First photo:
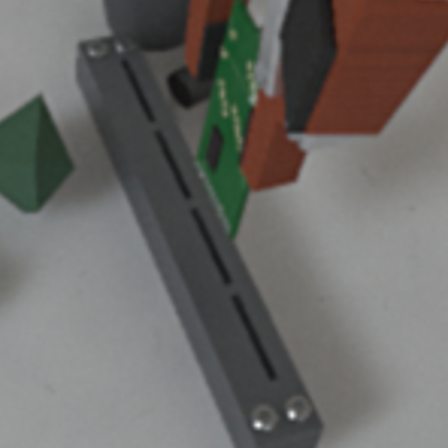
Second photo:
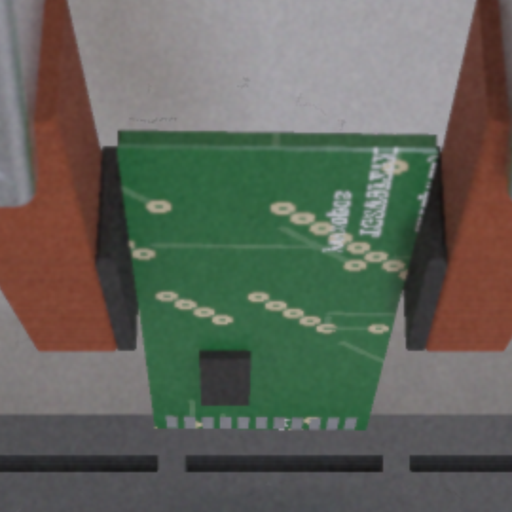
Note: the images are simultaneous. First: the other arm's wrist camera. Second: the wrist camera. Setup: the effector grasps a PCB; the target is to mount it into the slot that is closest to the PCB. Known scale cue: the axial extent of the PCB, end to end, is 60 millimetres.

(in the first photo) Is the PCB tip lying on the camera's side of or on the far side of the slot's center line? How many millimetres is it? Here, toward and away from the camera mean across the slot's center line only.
Far side, 2.4 mm
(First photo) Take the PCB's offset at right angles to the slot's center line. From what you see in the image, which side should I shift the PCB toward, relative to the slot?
The right
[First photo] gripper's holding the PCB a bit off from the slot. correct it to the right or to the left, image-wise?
to the right
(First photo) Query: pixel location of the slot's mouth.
(210, 245)
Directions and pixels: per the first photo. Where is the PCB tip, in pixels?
(214, 200)
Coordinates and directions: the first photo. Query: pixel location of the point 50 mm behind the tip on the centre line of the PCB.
(250, 67)
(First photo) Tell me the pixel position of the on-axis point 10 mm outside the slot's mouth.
(215, 222)
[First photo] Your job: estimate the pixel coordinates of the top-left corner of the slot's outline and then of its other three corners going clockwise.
(189, 209), (197, 207), (233, 283), (225, 285)
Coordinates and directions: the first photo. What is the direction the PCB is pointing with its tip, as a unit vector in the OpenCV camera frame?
[-0.09, 0.68, 0.73]
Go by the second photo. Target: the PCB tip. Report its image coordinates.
(260, 423)
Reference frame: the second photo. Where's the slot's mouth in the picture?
(283, 463)
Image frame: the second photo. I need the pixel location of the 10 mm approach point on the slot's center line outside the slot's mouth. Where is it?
(284, 438)
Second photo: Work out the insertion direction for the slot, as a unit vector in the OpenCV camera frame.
[0.00, 0.43, 0.90]
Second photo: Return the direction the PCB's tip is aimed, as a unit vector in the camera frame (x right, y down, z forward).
[-0.03, 0.46, 0.89]
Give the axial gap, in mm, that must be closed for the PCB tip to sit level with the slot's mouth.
15.4 mm
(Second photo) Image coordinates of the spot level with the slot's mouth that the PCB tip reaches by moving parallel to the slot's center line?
(261, 462)
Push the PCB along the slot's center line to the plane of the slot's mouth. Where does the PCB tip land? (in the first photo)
(207, 236)
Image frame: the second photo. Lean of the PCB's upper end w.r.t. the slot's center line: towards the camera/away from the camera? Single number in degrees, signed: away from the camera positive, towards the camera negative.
+2
